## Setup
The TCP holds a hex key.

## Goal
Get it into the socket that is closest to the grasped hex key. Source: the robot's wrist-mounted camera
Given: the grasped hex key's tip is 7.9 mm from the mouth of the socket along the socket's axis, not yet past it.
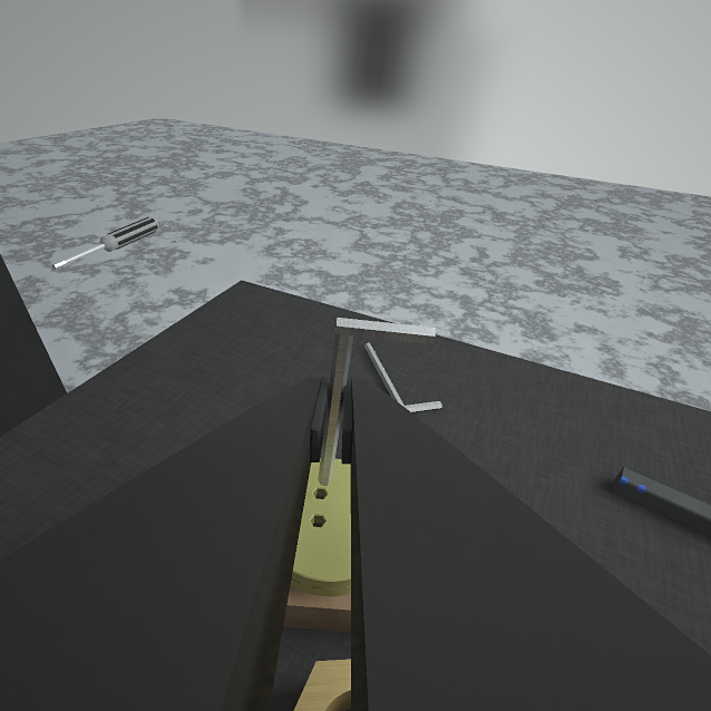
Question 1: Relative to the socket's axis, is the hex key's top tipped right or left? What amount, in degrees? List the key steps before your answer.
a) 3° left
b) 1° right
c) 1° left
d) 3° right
Bottom at [324, 481]
50 mm back along its center line: [340, 363]
If it were straight, that would be at [331, 361]
The difference has a component of 8.8 px right
At about 3.85 px/mm, that's 8.8 / 3.85 = 2.3 mm
Its top leans asin(2.3 / 50) = 3° that way, so its bottom points left
Answer: d
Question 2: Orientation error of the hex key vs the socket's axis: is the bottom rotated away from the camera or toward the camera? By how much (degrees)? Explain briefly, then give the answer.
If it were straight, the hex key would be seen about 38° from end-on
It's seen about 37° from end-on
Its top leans 38 - 37 = 1° toward the camera, so its bottom points away from the camera
Answer: away, 1°
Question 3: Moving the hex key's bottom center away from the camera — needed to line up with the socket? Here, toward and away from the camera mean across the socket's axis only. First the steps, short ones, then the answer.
Bottom at [324, 481], socket at [320, 493]
Gap along the axis ≈ 7.9 mm
Pushed straight in, it lands at [323, 495]
Its miss has a component of 2.2 px toward the camera
Scale that way ≈ 2.37 px/mm
Offset = 2.2 / 2.37 = 0.9 mm
Answer: yes
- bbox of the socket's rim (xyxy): [313, 487, 326, 498]
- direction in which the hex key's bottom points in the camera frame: [-0.09, 0.75, 0.66]
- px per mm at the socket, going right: 2.8
